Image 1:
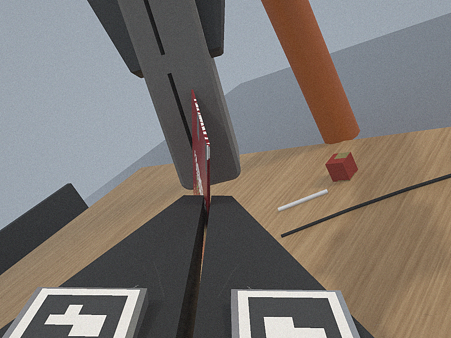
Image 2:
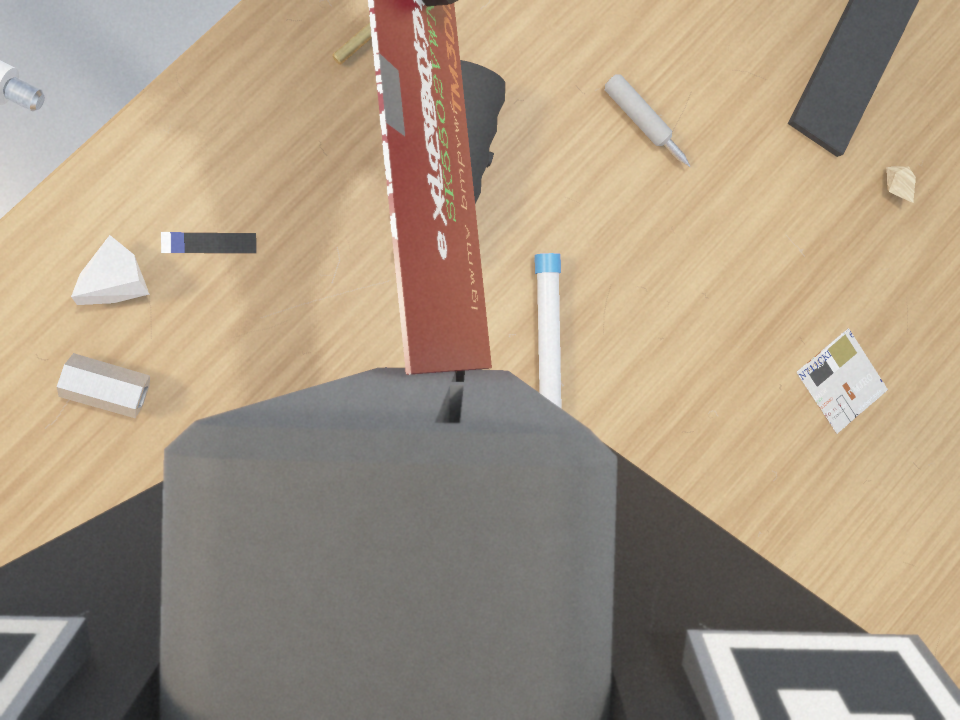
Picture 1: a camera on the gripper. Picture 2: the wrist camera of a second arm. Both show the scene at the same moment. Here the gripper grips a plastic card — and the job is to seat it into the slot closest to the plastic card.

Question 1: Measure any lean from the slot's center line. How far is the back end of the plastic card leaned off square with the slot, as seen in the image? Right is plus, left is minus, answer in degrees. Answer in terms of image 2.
-7°
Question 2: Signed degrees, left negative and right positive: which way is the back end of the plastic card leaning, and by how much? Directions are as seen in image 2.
-7°
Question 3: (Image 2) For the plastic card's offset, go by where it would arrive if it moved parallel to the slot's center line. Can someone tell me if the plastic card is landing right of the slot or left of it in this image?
It's landing left of it.
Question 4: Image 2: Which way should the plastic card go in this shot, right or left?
It should go right.
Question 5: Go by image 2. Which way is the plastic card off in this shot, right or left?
It's off to the left.
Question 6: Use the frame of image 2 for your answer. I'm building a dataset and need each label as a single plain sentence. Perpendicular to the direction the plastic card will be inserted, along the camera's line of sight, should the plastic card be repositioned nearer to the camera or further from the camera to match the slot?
It should be repositioned nearer to the camera.
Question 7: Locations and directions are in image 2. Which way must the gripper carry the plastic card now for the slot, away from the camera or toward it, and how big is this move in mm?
Toward the camera, 8 mm.
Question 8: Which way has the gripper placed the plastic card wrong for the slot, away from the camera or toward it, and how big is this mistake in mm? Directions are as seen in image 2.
Away from the camera, 8 mm.
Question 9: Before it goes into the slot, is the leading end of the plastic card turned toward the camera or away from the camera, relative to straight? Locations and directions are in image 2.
toward
